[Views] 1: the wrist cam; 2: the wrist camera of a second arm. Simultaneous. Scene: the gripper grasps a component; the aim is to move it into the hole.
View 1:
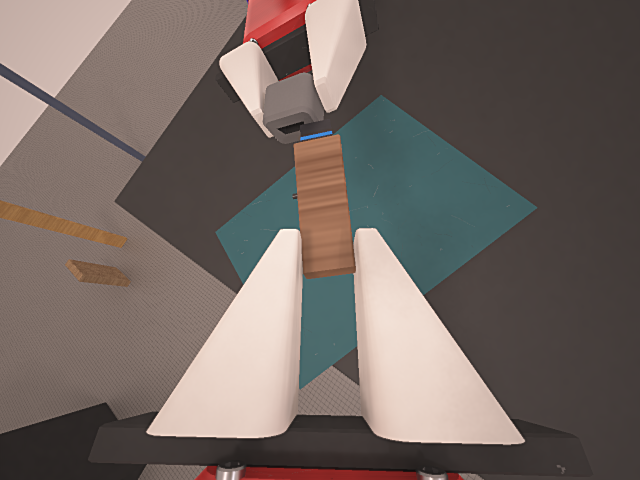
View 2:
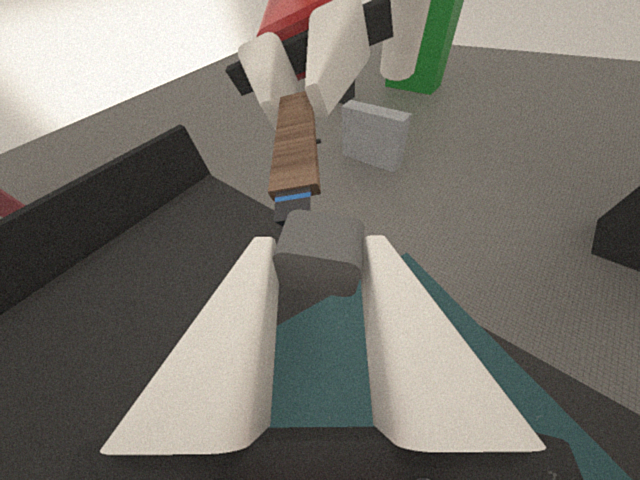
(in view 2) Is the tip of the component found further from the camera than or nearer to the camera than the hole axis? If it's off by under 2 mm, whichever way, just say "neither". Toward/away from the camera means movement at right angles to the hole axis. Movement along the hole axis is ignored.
Further
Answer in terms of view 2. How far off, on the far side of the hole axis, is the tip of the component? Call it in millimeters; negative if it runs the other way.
3
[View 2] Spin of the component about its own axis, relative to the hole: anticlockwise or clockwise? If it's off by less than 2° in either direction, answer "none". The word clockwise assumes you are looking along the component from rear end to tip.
Clockwise
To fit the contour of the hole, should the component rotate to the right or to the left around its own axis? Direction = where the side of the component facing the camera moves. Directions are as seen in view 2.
Right
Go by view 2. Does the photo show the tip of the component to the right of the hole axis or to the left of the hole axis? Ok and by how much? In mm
Left, 11 mm
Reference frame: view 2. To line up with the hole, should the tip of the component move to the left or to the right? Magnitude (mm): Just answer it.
Right, 11 mm
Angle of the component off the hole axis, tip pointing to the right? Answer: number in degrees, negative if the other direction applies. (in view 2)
14
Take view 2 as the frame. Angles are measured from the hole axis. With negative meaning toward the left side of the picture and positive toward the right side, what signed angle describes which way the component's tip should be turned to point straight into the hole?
-14°
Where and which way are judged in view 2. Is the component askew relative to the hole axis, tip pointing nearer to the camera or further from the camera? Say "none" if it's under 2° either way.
Further
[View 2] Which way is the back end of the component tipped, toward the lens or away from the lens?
Toward the lens
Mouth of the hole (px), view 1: [292, 128]
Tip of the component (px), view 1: [315, 126]
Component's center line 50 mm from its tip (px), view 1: [325, 221]
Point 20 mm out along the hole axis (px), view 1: [289, 168]
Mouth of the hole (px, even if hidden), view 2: [325, 229]
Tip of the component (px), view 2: [293, 222]
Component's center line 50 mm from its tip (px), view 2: [296, 125]
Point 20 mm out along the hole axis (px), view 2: [333, 191]
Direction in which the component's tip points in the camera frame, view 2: [0.03, 0.89, -0.45]
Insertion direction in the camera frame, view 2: [-0.17, 0.76, -0.63]
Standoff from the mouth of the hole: 2 mm
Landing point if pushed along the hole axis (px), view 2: [292, 225]
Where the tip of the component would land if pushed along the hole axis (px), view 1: [315, 123]
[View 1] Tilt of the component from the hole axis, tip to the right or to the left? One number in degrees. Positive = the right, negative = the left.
-4
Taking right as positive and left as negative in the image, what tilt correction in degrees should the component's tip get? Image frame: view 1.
4°
